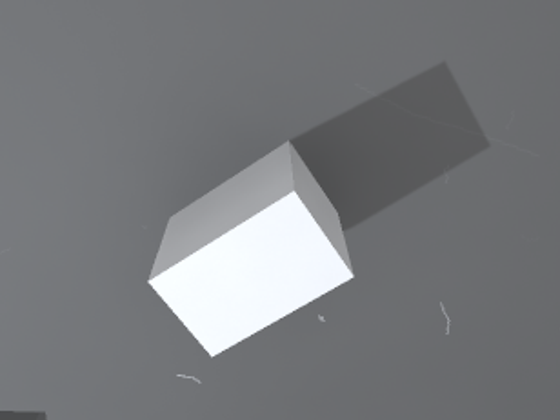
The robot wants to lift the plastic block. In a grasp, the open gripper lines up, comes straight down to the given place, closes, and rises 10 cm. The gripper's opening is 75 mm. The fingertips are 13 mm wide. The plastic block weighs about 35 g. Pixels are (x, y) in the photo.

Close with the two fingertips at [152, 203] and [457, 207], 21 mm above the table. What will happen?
It slips out as the fingers close.
